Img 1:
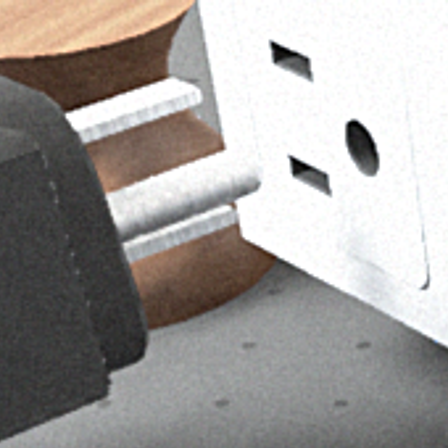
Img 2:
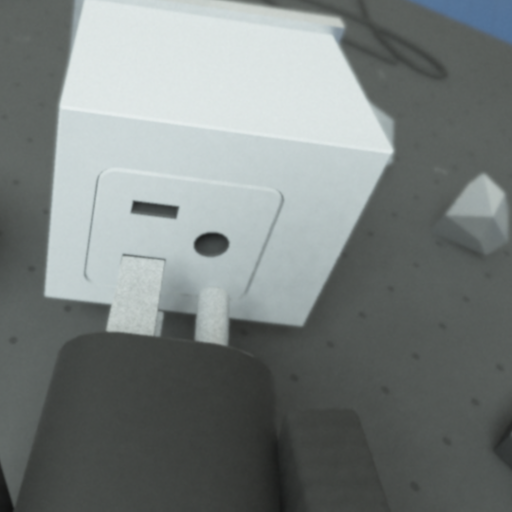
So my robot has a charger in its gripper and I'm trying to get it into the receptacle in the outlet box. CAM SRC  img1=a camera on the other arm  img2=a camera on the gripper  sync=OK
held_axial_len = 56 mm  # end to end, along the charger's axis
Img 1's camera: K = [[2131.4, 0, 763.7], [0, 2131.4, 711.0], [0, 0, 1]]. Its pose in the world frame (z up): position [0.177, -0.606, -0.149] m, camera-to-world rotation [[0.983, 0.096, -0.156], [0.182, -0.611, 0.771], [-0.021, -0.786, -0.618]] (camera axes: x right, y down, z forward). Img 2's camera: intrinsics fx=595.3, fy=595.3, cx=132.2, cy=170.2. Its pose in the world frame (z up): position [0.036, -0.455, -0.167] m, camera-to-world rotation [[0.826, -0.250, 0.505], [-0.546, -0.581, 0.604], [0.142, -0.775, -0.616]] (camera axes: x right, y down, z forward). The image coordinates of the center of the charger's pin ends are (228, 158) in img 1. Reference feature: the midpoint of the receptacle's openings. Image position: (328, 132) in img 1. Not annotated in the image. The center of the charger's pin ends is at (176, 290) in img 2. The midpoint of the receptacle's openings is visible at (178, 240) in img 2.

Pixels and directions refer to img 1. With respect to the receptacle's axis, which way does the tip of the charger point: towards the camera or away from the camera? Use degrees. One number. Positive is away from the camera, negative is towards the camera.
-7
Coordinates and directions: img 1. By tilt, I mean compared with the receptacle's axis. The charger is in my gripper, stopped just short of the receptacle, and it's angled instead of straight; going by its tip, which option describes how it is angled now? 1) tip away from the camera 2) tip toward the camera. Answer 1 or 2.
2
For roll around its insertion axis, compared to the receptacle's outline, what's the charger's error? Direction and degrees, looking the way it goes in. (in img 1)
Counterclockwise 9°
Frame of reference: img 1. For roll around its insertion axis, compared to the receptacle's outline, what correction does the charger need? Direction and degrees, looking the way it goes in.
Clockwise 9°
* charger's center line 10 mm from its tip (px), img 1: (138, 191)
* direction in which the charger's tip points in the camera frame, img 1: [0.79, -0.44, 0.43]
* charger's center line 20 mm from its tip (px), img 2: (161, 411)
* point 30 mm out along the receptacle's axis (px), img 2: (184, 400)
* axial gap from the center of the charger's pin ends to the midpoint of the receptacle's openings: 11.7 mm
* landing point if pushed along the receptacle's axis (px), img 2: (174, 237)
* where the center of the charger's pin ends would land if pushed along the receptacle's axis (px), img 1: (323, 124)
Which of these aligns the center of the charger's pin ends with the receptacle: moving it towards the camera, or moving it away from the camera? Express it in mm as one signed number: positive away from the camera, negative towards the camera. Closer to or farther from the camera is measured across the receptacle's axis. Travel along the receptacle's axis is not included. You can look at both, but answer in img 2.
0.9
